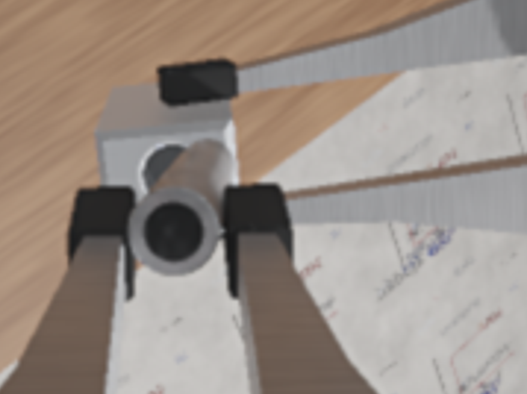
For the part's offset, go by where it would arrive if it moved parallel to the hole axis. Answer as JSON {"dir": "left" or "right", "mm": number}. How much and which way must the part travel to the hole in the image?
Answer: {"dir": "left", "mm": 8.4}
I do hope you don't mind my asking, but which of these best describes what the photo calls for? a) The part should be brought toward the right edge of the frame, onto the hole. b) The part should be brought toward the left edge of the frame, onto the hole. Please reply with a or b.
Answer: b
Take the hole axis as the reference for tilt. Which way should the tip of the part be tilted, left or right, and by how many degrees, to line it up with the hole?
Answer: Left, 3 degrees
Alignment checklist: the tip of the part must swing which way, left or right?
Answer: left
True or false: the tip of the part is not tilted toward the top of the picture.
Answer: True
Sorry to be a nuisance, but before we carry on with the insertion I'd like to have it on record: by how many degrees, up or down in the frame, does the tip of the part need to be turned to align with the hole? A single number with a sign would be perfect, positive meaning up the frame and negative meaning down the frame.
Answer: +9°
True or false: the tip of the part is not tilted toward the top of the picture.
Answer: True
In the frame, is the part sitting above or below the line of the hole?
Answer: Above
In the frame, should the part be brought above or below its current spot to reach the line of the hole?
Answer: Below
